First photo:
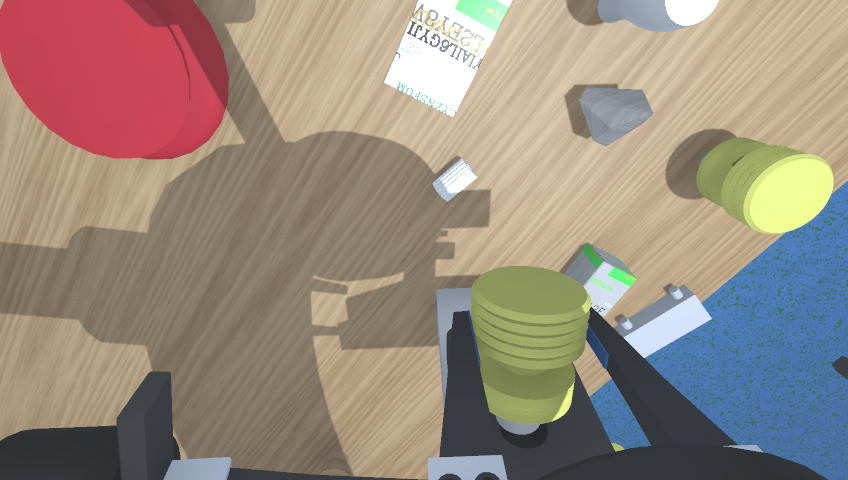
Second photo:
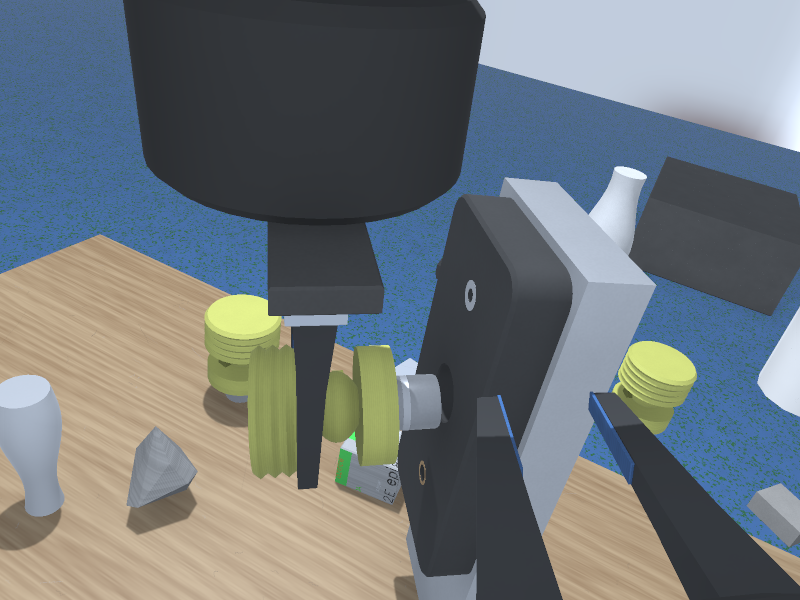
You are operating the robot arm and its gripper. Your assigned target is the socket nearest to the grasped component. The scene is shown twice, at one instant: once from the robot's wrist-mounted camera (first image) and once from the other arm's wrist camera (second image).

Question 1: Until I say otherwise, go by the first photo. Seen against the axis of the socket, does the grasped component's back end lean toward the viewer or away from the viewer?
away
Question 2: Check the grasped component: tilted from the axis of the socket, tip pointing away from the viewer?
no
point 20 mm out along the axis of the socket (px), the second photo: [385, 392]
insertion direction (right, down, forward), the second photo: [0.97, 0.04, 0.24]
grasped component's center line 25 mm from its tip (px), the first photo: [522, 366]
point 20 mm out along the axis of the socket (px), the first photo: [526, 390]
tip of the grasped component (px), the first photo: [517, 418]
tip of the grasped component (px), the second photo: [435, 400]
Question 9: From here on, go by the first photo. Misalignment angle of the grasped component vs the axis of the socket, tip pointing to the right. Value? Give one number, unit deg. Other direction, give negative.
0
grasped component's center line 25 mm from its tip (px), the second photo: [360, 405]
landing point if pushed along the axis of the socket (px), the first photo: [517, 423]
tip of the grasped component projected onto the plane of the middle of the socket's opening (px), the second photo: [444, 400]
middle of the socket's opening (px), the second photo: [443, 392]
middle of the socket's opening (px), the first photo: [523, 426]
